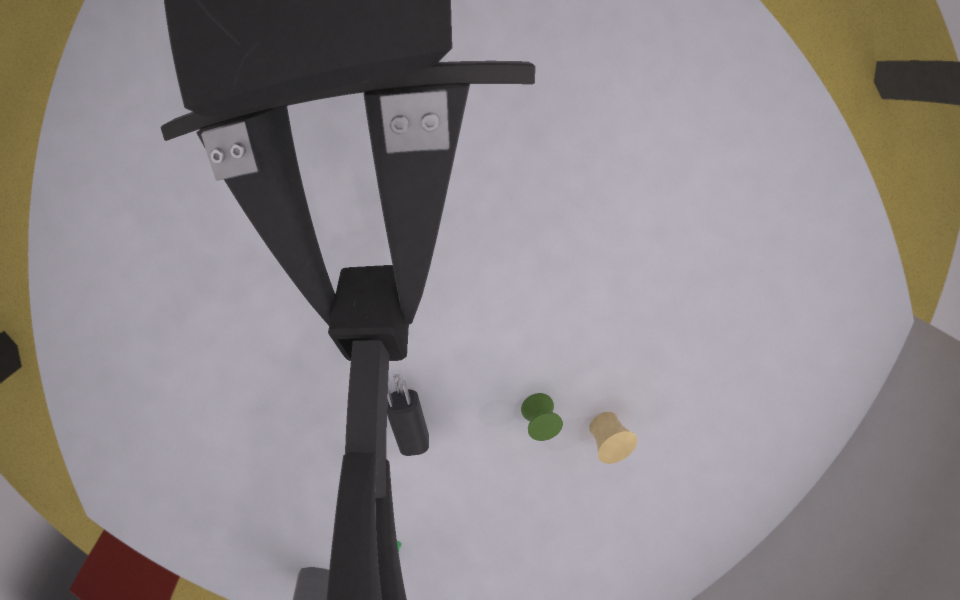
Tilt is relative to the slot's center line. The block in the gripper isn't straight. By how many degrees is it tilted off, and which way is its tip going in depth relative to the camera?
5°, tip toward the camera
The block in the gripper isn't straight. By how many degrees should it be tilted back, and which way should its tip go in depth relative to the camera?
5°, tip away from the camera
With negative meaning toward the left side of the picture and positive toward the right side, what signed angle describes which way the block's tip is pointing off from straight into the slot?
-2°
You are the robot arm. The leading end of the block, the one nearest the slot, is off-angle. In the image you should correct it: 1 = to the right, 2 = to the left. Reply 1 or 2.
1
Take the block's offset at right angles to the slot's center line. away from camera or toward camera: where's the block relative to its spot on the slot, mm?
toward camera, 6 mm
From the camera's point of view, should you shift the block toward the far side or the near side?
The far side
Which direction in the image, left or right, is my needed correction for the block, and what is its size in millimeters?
Left, 5 mm
